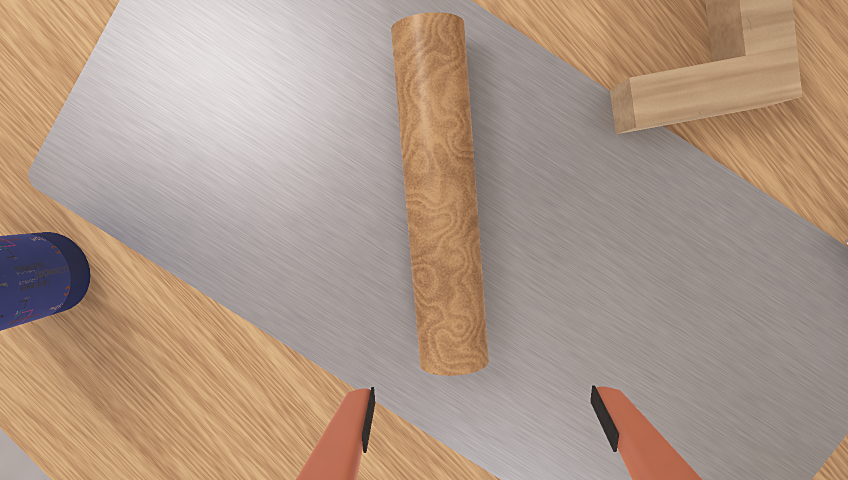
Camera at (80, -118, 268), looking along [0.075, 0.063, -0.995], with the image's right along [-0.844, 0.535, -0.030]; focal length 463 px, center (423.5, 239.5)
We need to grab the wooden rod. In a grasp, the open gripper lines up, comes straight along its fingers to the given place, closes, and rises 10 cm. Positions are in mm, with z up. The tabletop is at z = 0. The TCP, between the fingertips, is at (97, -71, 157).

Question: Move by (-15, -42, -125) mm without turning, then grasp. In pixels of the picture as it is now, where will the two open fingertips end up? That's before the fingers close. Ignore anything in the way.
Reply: (388, 206) and (492, 204)

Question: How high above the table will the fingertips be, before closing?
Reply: 32 mm

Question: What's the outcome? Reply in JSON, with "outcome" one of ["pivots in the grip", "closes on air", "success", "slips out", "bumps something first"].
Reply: {"outcome": "slips out"}

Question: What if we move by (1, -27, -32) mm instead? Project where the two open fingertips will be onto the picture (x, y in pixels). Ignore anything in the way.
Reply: (339, 282) and (509, 279)

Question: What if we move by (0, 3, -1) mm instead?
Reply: (382, 404) and (596, 402)

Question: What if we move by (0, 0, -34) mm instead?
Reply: (389, 349) and (555, 347)
